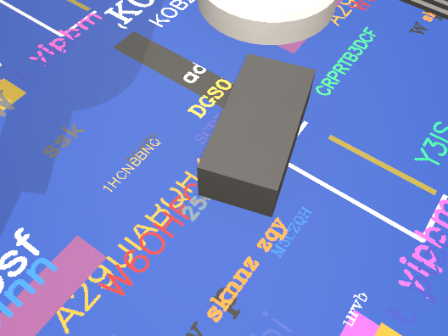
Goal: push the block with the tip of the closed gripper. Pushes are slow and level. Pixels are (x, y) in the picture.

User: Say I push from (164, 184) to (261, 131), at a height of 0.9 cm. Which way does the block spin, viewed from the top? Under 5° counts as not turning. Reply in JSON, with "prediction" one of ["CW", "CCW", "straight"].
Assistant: {"prediction": "CCW"}
